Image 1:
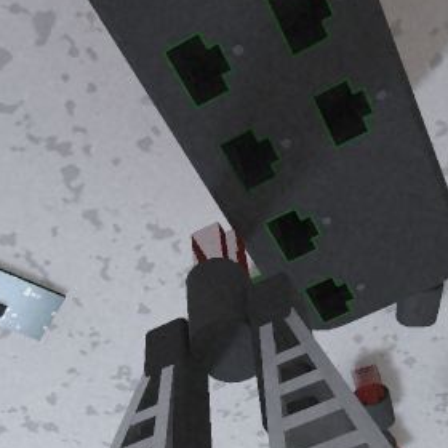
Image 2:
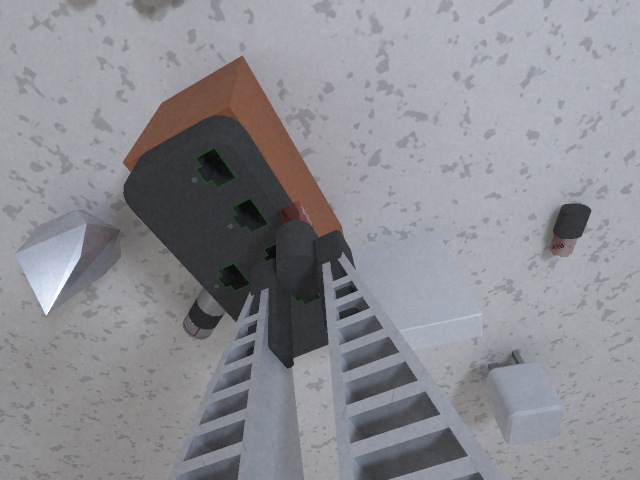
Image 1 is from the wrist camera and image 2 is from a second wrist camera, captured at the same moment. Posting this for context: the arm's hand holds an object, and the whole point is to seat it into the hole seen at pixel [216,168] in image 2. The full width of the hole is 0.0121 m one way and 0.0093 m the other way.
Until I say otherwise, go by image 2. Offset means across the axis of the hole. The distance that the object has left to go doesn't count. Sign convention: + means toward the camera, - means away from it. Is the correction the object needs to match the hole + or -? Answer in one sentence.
The correction is +.

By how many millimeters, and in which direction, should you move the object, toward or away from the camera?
15 mm toward the camera

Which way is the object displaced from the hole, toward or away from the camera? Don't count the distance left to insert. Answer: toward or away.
away

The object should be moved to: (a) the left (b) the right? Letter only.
a
